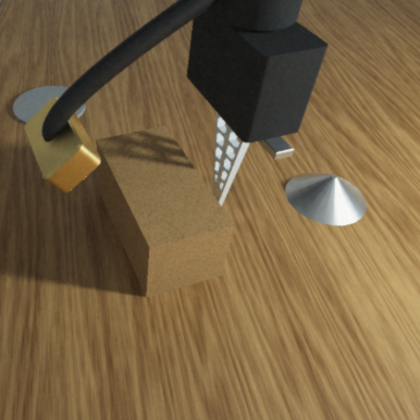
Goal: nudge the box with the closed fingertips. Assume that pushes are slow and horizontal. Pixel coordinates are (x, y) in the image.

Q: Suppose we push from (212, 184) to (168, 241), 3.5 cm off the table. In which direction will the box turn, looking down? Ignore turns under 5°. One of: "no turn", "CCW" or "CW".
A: CW
